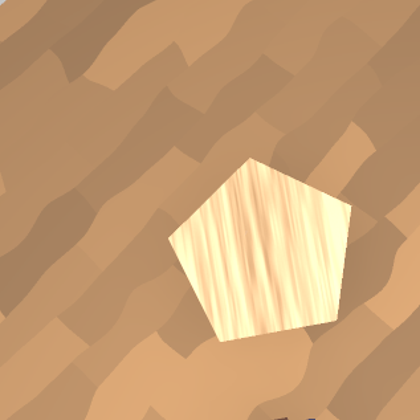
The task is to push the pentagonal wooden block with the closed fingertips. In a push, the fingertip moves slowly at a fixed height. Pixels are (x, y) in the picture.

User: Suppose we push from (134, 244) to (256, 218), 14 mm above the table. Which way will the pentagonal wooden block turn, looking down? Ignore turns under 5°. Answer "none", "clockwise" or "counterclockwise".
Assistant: clockwise
